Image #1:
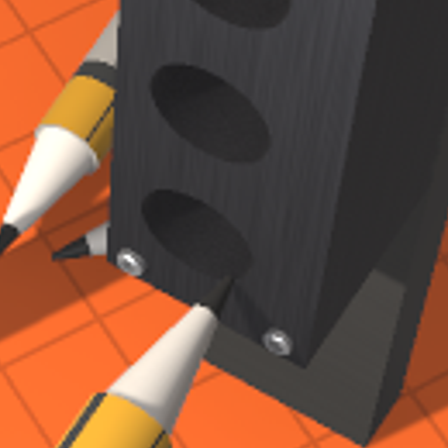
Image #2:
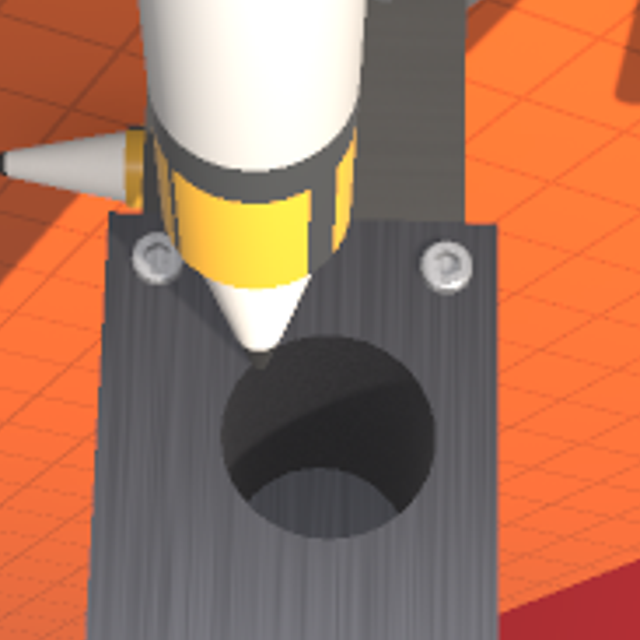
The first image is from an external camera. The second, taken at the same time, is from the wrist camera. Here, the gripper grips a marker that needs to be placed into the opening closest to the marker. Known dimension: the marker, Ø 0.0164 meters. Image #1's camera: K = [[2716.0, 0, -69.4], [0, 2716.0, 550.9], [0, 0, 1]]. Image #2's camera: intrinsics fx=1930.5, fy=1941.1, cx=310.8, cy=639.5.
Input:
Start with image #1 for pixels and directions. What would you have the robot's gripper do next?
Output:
Swing the marker's tail end 2° towards the camera, pivoting on its leading end. Shift the marker 9 mm left and 6 mm towards the camera. Then push it straight in.
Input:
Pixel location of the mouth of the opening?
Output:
(196, 235)
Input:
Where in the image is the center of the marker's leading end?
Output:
(230, 279)
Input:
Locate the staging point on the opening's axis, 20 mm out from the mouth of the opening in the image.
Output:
(134, 322)
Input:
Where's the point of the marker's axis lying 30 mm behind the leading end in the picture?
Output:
(138, 413)
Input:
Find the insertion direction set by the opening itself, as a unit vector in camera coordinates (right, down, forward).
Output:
[0.55, -0.76, 0.33]
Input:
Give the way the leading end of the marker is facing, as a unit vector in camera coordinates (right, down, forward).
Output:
[0.55, -0.78, 0.30]
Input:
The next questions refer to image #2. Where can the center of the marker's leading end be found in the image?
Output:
(259, 362)
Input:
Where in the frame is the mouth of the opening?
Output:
(328, 435)
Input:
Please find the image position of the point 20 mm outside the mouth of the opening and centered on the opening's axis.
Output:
(334, 359)
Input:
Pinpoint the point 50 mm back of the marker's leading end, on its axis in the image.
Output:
(254, 90)
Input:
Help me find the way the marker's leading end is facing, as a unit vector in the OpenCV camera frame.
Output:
[-0.02, 0.28, 0.96]
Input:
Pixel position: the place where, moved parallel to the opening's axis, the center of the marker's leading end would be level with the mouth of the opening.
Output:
(259, 362)
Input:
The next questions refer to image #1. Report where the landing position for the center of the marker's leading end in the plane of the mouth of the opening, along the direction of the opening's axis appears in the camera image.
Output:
(230, 278)
